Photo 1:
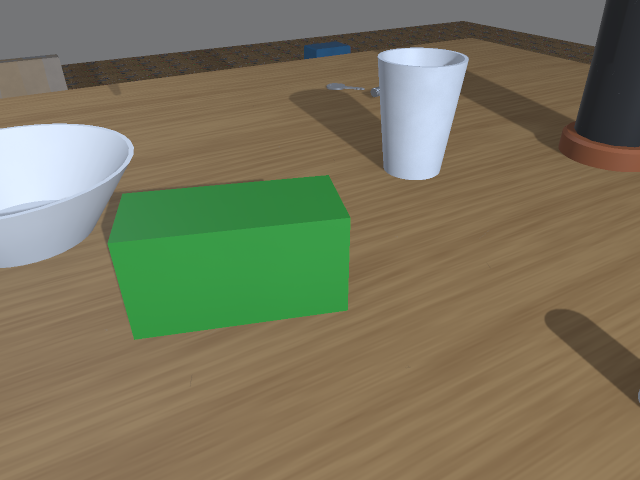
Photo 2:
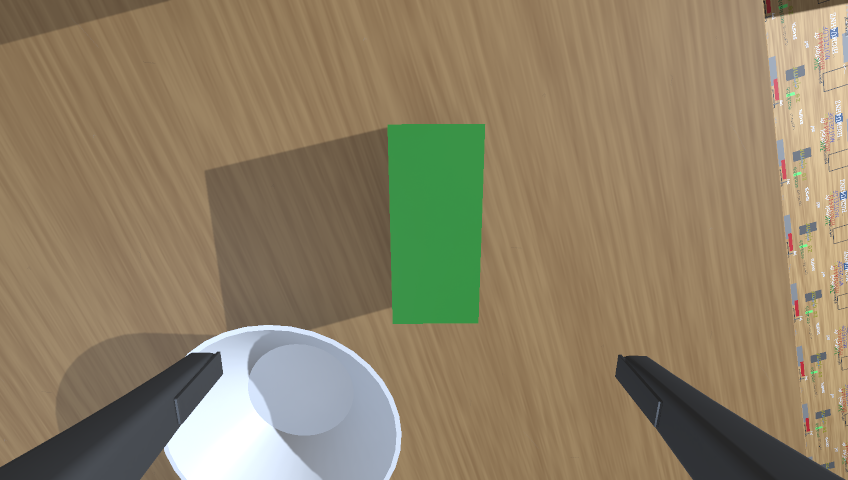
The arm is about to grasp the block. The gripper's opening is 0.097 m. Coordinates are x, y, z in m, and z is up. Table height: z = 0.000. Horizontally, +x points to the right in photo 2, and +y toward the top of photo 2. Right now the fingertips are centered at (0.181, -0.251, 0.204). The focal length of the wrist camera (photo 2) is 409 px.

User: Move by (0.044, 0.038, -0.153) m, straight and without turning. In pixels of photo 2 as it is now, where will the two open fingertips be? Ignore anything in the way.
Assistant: (414, 160) and (580, 162)

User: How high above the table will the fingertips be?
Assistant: 0.051 m

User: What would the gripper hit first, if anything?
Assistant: The block

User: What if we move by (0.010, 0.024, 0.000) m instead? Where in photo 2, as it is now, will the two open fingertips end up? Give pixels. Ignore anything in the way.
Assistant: (253, 269) and (673, 273)

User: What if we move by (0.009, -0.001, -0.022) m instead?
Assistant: (288, 325) and (612, 327)

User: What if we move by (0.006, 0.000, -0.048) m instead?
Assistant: (302, 288) and (571, 291)
